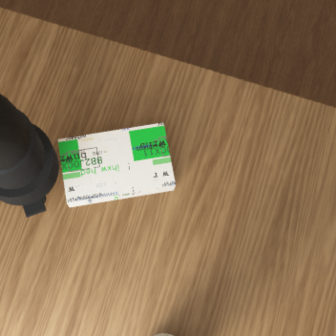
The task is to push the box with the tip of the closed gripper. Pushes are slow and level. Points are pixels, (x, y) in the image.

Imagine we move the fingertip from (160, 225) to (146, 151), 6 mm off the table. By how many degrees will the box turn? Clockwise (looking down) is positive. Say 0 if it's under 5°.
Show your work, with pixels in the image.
In the image, it goes mostly up.
The center of mass is at (116, 165).
The push's line passes right of the center of mass.
Pushing up, right of the center of mass, turns it counterclockwise.
Answer: -39
